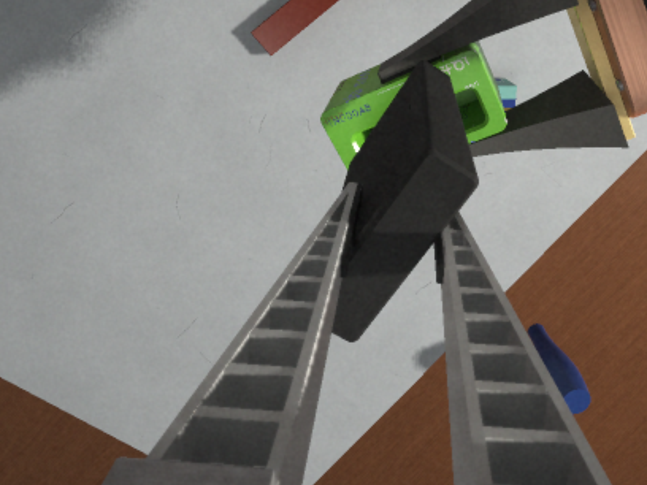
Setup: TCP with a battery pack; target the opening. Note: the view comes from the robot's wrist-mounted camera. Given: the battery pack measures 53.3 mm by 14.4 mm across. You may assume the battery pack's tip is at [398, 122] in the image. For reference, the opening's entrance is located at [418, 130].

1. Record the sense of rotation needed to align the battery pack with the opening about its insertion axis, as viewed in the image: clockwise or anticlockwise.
clockwise

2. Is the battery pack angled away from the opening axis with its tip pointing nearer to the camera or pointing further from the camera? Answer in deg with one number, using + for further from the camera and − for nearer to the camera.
5

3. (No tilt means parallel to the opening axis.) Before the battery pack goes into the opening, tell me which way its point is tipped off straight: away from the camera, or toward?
Away

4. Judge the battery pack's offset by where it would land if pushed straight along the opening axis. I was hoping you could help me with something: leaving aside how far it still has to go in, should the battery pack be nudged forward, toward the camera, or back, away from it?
back

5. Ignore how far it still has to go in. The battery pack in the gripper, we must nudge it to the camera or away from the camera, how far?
Away from the camera, 7.9 mm.

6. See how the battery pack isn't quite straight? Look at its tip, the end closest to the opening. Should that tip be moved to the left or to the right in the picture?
Right

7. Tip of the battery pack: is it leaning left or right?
Left.
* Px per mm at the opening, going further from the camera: 2.2
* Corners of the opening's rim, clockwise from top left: [351, 137], [472, 87], [488, 122], [369, 169]
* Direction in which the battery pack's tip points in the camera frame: [0.04, -0.33, 0.94]
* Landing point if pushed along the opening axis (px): [401, 109]

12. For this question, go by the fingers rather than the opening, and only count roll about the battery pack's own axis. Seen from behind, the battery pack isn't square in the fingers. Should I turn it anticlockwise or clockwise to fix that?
anticlockwise

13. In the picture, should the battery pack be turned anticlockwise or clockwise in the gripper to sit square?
anticlockwise
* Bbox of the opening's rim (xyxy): [351, 87, 488, 169]
